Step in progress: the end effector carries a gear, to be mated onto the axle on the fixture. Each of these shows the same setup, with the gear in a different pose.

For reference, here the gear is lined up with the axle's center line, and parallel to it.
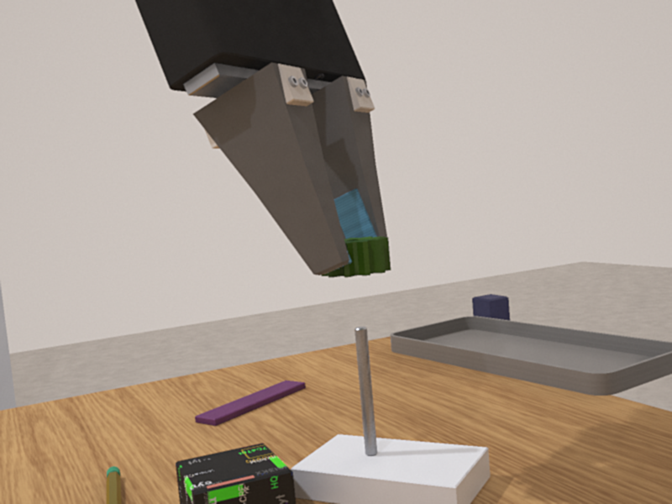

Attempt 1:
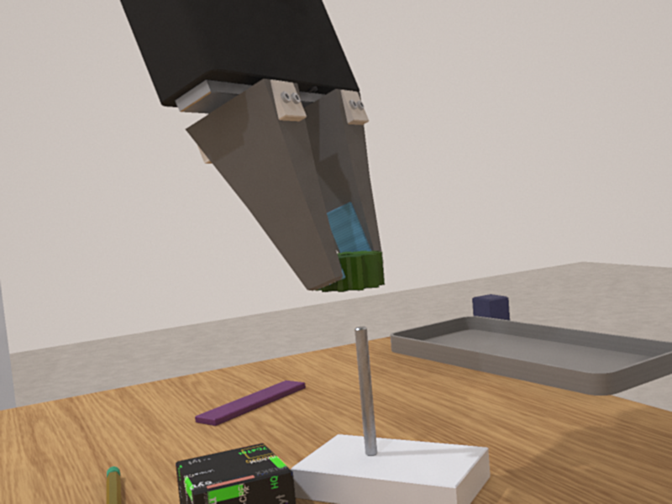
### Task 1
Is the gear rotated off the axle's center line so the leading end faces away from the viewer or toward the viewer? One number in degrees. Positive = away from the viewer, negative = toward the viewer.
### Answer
0

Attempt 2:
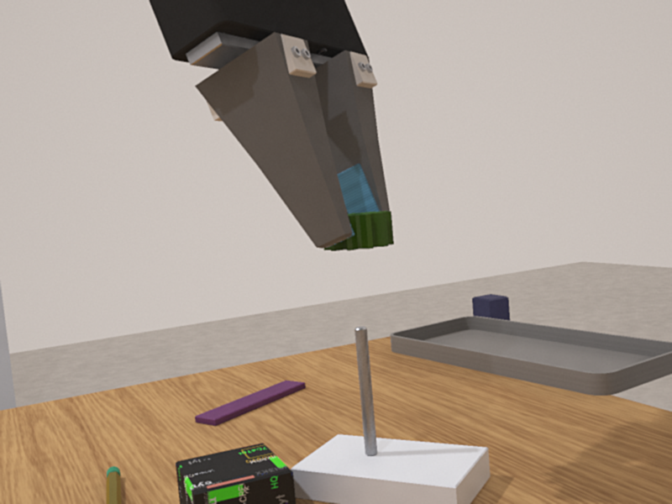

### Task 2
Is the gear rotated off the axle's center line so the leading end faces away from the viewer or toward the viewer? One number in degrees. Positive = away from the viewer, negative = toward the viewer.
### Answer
0

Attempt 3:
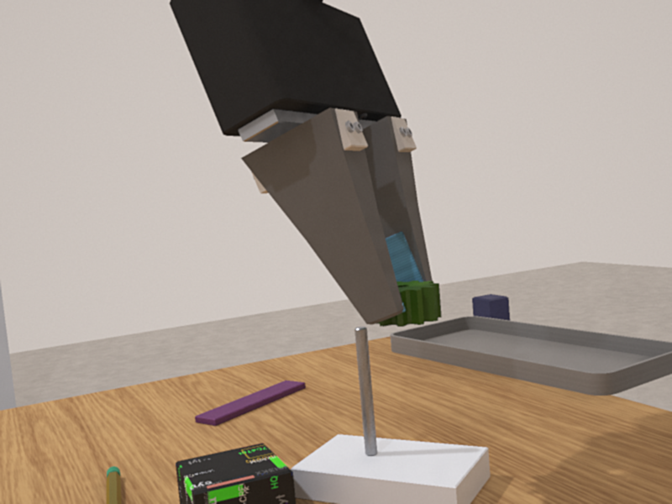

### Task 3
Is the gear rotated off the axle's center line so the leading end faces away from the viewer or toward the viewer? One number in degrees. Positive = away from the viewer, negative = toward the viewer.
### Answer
0

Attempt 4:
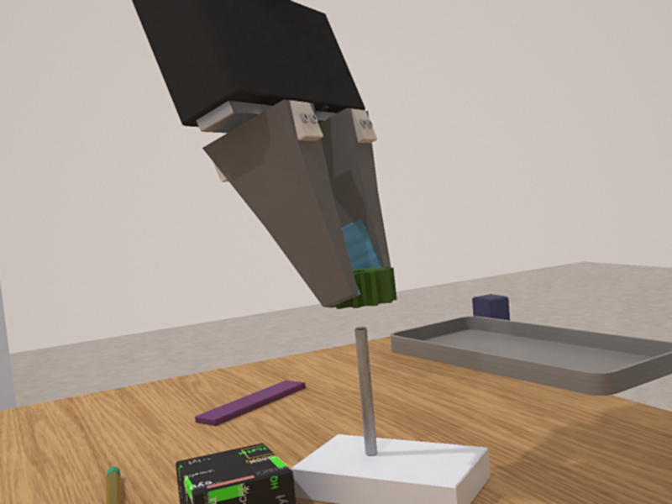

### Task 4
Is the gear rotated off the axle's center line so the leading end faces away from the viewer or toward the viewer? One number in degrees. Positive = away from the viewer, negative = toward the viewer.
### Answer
-2

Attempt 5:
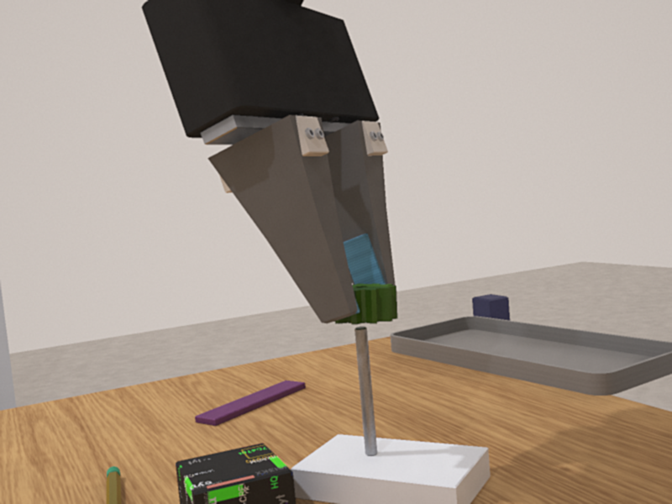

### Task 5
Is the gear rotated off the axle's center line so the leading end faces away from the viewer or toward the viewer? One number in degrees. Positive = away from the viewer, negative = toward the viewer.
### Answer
-2

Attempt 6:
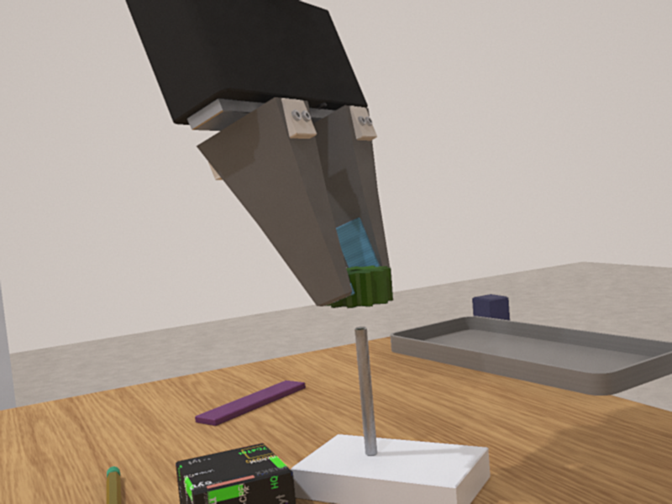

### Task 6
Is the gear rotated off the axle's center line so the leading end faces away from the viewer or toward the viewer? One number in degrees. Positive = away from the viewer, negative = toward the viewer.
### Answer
0

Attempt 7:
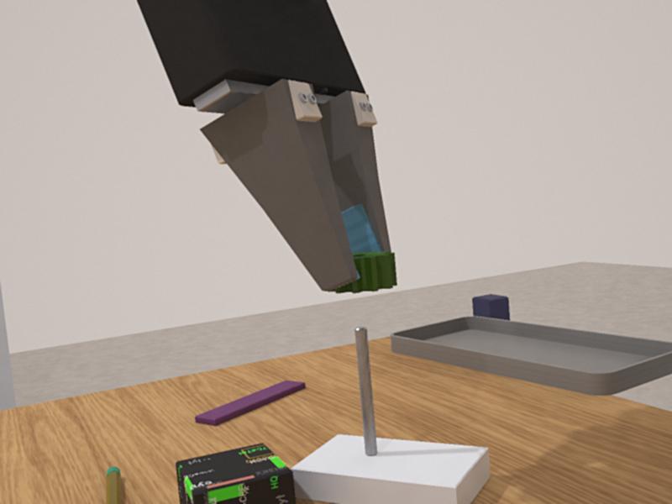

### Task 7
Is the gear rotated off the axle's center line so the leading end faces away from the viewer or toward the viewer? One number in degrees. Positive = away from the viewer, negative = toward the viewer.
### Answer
0
